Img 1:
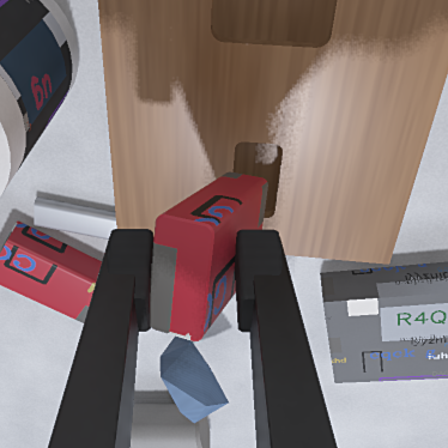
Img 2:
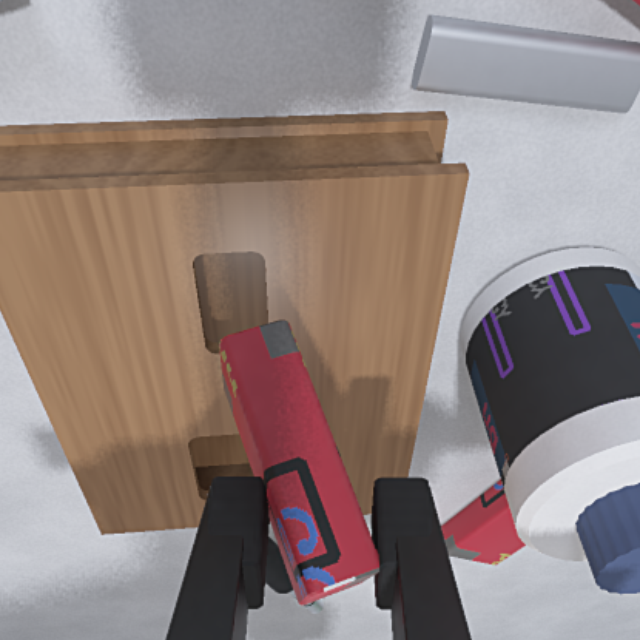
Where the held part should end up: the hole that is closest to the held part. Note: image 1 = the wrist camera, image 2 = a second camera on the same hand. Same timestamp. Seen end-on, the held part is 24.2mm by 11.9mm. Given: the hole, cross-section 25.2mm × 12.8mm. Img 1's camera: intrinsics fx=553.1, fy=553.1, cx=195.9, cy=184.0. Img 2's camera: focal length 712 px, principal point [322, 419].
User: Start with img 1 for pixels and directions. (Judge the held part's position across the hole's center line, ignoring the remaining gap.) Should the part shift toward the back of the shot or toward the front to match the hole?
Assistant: Toward the front
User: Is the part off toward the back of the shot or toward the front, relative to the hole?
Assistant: Toward the back
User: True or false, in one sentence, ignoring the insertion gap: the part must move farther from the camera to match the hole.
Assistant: False, it must not move farther from the camera.
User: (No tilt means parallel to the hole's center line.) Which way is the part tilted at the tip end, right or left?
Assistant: Right
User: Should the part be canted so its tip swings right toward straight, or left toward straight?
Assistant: Left
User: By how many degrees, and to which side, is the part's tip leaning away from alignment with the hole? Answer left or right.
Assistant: 15 degrees, right
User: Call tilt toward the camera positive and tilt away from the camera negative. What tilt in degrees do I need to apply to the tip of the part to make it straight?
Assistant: +22°
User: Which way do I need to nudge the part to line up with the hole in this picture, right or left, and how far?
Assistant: Right, 3.3 mm
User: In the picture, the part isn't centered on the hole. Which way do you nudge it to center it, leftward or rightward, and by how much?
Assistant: Rightward, 3.3 mm
